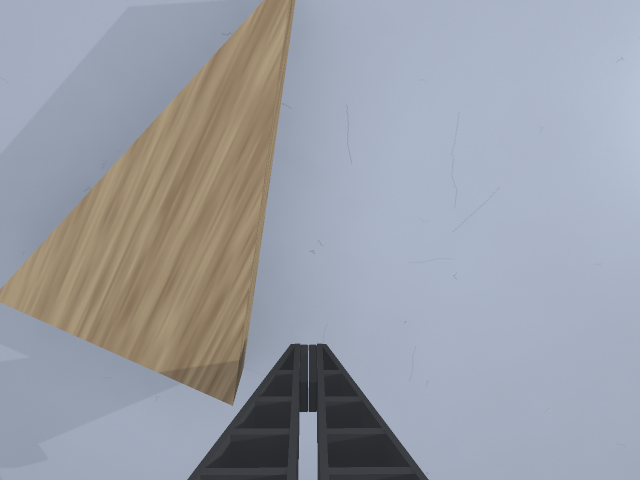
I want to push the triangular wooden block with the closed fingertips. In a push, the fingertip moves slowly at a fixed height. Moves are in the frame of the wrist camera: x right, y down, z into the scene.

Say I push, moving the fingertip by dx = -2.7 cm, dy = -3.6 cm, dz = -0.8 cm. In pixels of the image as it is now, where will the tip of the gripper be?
(215, 242)

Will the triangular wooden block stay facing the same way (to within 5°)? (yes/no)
yes
